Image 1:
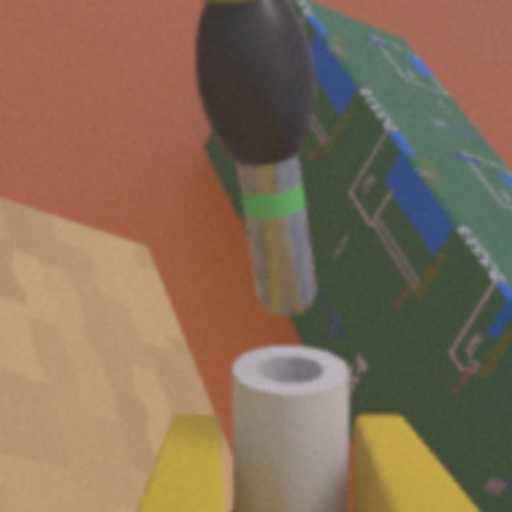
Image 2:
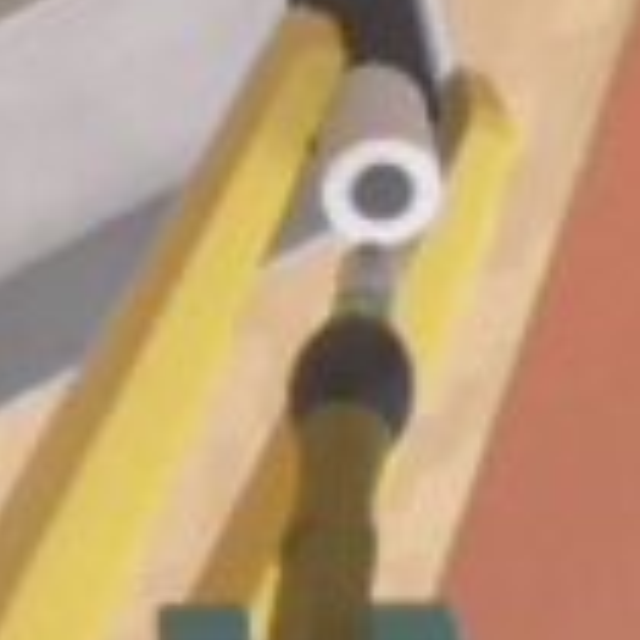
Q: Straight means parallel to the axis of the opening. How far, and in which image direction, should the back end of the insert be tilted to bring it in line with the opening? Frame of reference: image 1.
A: 8° to the right
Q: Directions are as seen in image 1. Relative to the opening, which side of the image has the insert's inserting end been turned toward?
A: Right
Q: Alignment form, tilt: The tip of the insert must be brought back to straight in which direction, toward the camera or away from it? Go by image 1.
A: The tip must be brought back 3° toward the camera.
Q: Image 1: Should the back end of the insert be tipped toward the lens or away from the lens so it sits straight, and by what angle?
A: Away from the lens, 3°
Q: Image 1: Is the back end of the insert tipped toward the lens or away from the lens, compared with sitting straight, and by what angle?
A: Toward the lens, 3°
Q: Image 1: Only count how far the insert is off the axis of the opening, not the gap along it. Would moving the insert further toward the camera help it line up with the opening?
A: No
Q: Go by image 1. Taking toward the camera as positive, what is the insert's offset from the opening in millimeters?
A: 3.5 mm
